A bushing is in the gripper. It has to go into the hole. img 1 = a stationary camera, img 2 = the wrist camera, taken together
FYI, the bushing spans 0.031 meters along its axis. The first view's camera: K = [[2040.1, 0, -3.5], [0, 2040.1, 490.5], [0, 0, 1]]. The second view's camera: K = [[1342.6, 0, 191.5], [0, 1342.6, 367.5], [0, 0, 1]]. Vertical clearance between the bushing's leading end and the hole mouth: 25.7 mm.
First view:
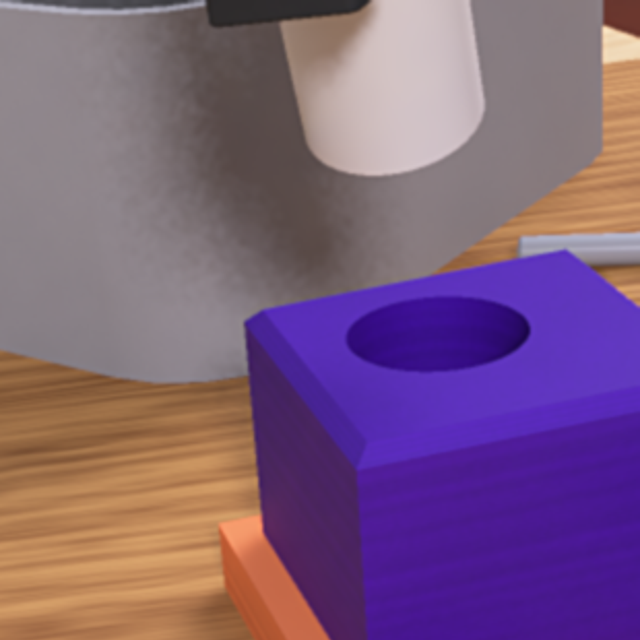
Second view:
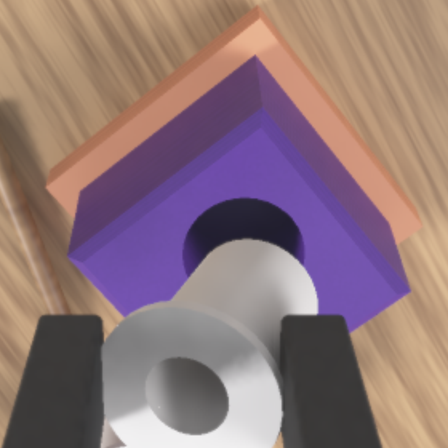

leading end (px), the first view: [393, 117]
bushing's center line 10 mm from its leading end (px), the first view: [379, 44]
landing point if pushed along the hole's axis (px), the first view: [403, 326]
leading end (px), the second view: [255, 298]

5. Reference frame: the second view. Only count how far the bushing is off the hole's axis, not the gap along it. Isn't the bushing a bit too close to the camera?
Yes
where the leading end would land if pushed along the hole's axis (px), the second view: [249, 231]

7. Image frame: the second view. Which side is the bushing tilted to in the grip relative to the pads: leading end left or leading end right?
right
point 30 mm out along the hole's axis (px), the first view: [426, 83]
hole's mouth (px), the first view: [437, 332]
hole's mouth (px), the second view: [243, 254]

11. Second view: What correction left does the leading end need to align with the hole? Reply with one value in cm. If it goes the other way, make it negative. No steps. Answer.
0.13

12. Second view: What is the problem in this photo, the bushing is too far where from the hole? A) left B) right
B
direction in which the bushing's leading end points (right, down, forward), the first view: [0.28, 0.66, 0.69]
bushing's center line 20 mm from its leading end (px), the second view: [212, 359]
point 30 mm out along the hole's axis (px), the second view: [250, 336]

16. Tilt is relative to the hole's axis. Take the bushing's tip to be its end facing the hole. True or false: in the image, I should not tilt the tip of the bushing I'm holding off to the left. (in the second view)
False

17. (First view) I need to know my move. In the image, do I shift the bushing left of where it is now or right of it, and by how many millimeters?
Right of it, 3.8 mm
